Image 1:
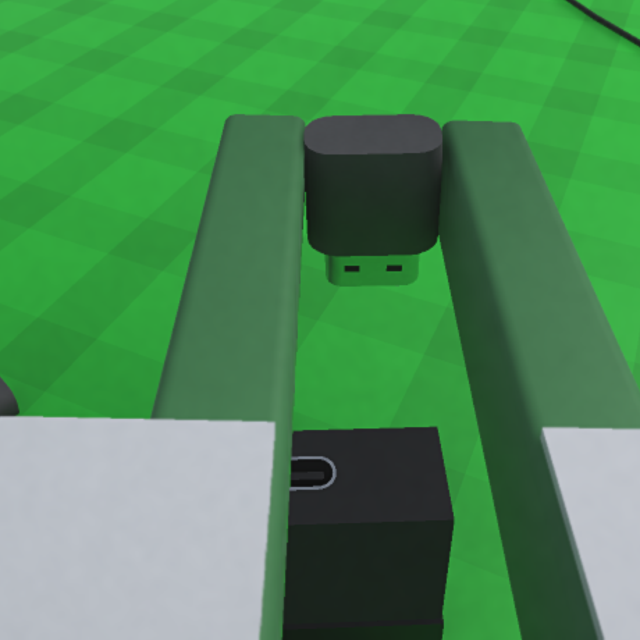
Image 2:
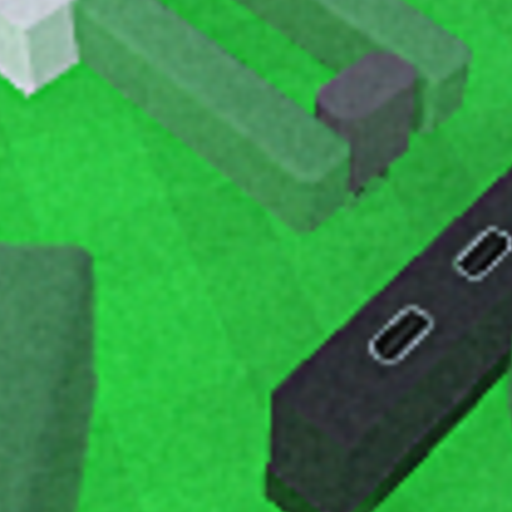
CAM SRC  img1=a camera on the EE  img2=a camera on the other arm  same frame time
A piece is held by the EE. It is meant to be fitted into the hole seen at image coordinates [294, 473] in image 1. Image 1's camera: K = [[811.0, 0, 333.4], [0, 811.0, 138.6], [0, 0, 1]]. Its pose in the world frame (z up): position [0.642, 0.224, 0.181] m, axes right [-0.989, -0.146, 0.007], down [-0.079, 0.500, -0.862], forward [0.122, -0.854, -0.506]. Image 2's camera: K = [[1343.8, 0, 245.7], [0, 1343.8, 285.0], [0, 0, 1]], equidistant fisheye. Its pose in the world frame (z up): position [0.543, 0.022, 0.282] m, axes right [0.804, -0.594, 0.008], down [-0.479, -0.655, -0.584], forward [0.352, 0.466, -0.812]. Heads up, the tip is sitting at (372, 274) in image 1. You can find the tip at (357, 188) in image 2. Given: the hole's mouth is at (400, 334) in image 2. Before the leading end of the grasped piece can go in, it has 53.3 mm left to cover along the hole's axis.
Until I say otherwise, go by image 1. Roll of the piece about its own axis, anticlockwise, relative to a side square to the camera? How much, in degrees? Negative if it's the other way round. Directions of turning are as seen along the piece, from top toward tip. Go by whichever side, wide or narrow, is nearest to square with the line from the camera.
3
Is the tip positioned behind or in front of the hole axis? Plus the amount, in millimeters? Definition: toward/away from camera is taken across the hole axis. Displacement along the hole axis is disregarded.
6 mm in front
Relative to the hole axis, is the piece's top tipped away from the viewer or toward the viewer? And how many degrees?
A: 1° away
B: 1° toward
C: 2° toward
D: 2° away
C
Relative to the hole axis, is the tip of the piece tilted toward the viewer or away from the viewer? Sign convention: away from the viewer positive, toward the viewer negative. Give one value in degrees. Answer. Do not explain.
2
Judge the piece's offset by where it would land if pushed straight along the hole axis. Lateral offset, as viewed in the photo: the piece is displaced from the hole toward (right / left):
Right
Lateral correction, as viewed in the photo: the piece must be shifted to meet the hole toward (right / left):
Left
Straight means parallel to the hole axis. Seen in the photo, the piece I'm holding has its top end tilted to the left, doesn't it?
Yes
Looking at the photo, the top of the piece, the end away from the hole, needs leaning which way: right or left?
right
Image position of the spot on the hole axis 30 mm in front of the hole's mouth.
(291, 358)
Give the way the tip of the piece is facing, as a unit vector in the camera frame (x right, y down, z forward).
[0.02, 0.84, 0.54]
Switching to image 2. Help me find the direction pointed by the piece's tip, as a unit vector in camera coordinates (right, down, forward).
[0.00, 0.62, 0.78]
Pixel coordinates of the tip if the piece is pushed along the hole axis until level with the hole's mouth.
(338, 353)
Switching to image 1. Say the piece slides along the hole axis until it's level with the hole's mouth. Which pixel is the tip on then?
(363, 501)
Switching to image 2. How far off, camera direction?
7 mm too close to the camera.
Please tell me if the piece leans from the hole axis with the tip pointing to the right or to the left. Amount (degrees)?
1° right
